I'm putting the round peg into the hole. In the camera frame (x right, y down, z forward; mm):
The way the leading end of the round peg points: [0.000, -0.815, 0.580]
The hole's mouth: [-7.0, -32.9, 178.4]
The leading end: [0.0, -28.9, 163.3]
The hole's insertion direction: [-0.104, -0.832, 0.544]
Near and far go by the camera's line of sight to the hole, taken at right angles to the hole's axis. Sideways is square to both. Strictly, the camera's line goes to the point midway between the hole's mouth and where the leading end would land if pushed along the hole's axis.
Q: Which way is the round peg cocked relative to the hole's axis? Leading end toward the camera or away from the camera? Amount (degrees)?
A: away, 3°
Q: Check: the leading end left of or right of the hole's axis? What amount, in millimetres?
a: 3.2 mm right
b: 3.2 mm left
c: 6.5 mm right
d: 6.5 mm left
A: c
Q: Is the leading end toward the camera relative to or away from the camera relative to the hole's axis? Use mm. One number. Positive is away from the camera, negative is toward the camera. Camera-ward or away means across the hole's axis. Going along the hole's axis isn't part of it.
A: -10.0
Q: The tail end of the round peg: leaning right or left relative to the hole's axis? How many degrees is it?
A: left, 6°
